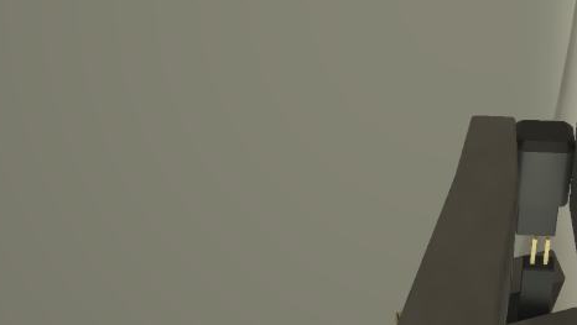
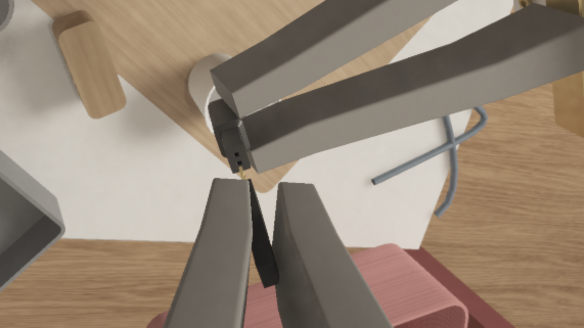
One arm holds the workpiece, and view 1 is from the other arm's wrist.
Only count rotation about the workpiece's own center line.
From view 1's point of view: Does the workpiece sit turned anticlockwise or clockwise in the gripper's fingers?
clockwise
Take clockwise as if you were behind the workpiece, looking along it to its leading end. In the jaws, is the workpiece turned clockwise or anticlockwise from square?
anticlockwise
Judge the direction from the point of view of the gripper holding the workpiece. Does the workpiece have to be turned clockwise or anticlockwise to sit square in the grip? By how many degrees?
clockwise, 21 deg
